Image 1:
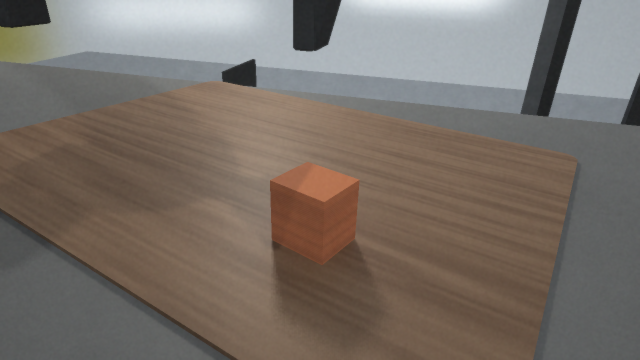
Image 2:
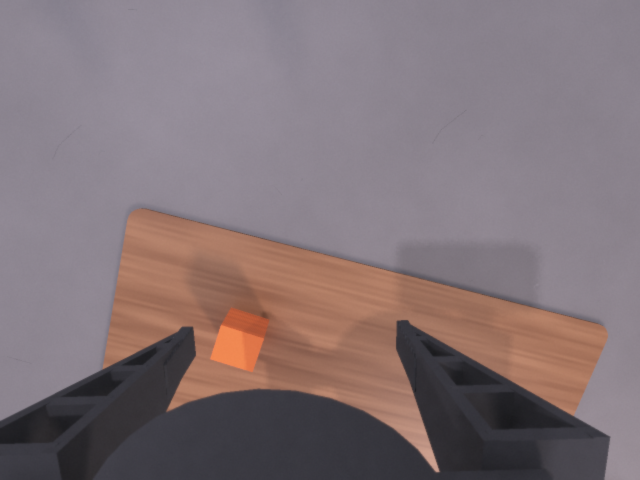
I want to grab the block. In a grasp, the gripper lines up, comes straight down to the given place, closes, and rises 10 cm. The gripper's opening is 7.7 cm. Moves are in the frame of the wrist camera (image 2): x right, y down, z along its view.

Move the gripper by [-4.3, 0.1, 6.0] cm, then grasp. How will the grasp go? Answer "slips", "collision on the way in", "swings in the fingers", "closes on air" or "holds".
slips
